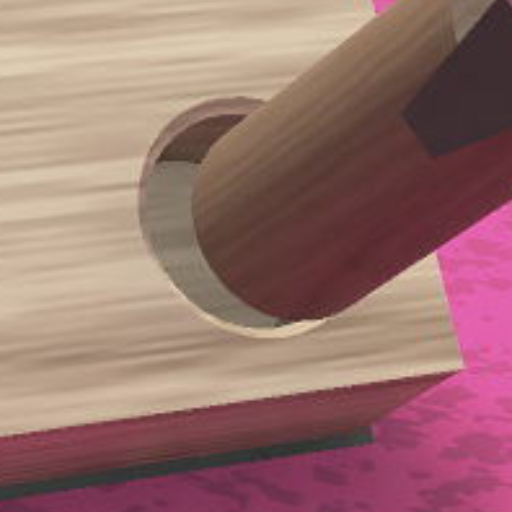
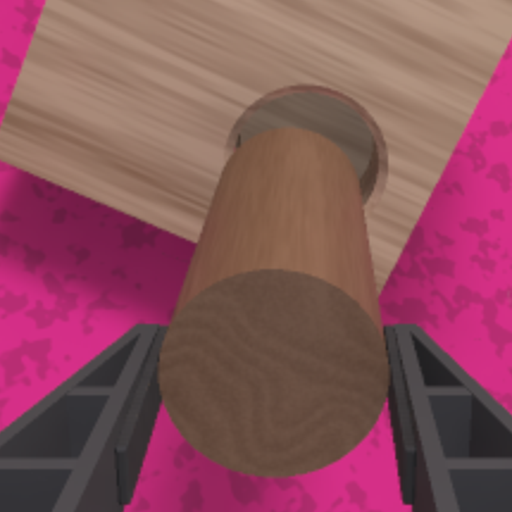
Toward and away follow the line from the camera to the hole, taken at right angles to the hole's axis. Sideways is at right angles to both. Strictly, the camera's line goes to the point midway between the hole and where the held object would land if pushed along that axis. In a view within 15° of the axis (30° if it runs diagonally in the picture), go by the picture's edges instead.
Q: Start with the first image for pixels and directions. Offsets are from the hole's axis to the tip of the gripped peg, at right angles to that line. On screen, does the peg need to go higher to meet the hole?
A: Yes

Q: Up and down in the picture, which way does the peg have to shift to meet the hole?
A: Up

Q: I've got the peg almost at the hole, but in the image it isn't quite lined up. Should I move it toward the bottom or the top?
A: top

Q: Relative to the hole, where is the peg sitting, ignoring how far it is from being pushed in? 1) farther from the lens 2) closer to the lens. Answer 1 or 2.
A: 2

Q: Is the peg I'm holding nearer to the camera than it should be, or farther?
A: It's nearer than it should be.
